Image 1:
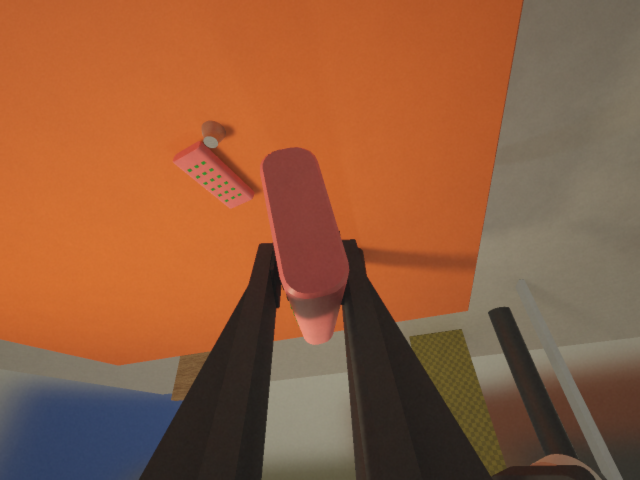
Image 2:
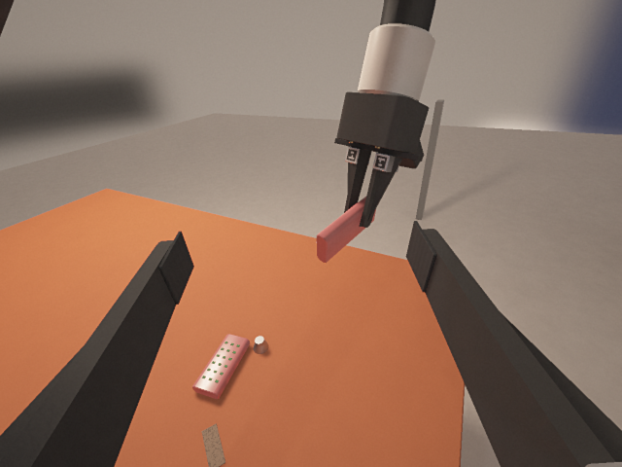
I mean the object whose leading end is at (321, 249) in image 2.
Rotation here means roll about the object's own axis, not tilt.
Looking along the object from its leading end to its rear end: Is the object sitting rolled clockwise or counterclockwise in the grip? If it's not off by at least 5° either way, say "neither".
Clockwise
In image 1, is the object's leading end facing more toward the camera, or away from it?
Away
